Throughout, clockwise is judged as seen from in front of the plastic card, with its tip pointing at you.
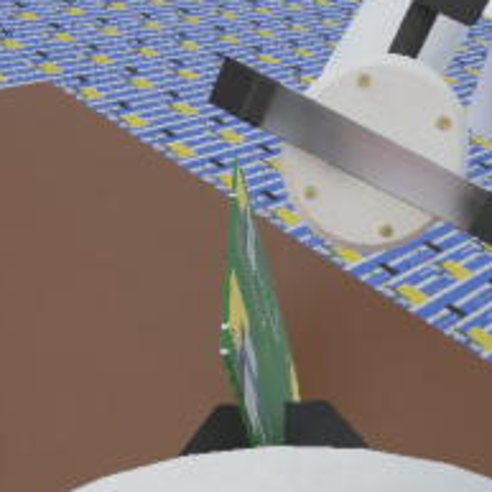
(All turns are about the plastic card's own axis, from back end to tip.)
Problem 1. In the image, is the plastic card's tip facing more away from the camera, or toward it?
Away

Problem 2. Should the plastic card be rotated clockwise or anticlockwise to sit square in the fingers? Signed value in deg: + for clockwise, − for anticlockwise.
-12

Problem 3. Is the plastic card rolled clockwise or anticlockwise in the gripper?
Clockwise
